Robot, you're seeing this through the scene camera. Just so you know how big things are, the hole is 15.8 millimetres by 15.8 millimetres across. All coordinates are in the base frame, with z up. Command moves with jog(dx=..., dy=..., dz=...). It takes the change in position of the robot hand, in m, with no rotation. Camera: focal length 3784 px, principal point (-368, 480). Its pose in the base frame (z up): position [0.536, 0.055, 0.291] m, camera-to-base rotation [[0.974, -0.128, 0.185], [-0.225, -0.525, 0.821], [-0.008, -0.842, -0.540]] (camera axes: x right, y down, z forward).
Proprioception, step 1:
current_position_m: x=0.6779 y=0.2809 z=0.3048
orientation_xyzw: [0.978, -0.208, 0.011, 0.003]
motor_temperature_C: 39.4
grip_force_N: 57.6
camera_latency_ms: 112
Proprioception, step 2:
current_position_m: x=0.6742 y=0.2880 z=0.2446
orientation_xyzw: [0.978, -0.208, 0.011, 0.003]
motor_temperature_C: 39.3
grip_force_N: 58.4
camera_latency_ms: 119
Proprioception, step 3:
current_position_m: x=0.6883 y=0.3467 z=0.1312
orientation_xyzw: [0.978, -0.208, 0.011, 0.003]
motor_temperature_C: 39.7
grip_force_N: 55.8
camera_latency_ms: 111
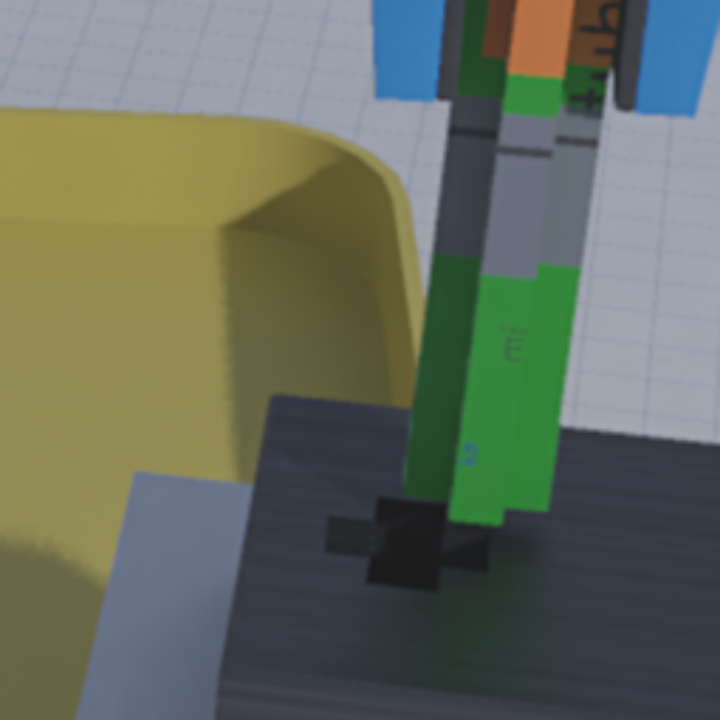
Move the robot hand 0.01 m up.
jog(dx=0.0000, dy=0.0000, dz=0.0100)

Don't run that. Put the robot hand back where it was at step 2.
jog(dx=-0.0141, dy=-0.0587, dz=0.1134)
